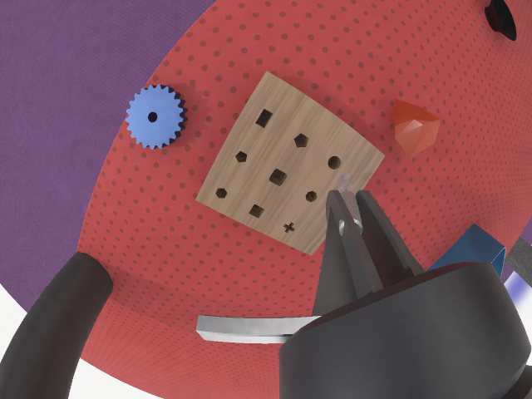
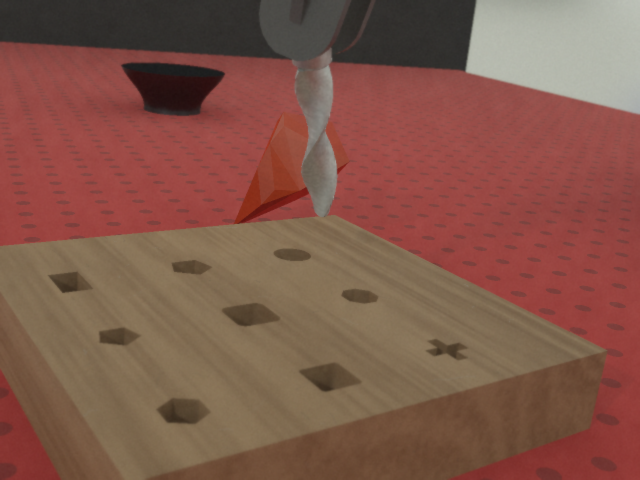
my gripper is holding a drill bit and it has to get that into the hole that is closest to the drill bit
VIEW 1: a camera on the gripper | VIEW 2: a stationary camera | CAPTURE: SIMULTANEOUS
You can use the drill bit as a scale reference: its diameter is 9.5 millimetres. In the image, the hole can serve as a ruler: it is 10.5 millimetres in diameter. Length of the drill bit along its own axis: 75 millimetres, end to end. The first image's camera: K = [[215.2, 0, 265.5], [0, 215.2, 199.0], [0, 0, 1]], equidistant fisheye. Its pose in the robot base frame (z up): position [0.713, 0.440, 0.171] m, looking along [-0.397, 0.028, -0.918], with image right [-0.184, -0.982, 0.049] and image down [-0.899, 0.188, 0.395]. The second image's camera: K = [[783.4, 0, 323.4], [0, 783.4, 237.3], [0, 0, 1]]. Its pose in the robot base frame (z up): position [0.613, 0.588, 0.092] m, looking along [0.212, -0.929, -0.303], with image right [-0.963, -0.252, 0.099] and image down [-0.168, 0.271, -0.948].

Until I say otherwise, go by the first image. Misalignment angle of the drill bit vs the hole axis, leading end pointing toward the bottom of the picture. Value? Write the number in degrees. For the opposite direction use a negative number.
+0.2

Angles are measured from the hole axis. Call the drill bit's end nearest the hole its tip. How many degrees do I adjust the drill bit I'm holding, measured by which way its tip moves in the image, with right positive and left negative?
-19.6°

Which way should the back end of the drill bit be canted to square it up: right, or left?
It should be canted right.

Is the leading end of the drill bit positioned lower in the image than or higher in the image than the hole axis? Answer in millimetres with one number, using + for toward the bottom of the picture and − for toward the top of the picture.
+6

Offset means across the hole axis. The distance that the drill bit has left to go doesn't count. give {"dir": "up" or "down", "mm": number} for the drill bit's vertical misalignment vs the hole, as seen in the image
{"dir": "down", "mm": 6}

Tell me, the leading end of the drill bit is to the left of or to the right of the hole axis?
Right

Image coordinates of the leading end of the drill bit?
(343, 176)

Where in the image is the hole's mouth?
(334, 162)

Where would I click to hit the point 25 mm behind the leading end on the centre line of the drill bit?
(345, 188)

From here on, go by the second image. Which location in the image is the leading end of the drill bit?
(321, 207)

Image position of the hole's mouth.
(292, 254)

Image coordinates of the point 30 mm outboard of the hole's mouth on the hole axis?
(302, 148)

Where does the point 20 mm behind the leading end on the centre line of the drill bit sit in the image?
(317, 142)

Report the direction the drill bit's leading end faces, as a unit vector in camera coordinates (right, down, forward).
[0.05, 0.82, 0.58]

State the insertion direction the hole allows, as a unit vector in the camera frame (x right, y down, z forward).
[-0.10, 0.95, 0.30]

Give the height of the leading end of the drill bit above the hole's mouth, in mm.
15

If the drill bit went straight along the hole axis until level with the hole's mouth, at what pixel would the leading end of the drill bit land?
(316, 257)

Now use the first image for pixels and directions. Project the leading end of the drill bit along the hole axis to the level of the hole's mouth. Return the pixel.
(336, 170)
